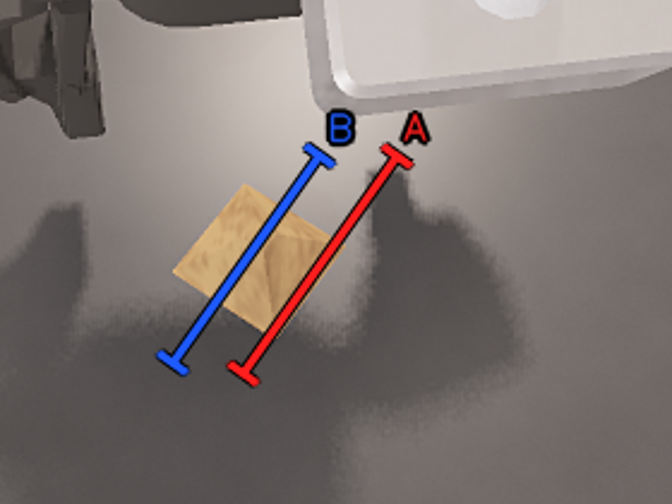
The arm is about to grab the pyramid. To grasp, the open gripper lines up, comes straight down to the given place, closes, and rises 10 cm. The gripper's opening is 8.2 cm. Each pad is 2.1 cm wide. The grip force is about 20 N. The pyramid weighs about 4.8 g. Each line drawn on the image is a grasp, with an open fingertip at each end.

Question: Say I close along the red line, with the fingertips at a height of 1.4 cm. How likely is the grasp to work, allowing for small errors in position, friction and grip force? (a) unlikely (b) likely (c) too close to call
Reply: a
